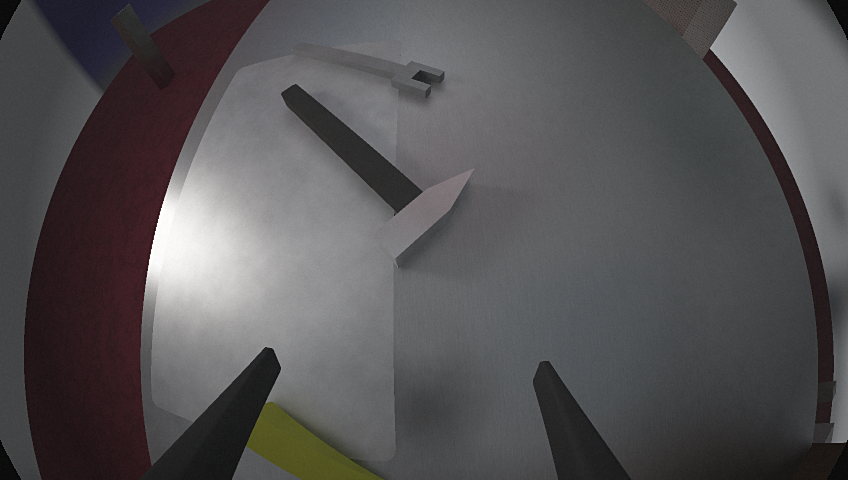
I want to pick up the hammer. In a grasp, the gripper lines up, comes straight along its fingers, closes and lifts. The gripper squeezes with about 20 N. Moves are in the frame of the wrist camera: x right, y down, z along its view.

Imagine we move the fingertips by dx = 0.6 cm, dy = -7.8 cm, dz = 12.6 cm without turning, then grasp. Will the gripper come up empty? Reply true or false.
true
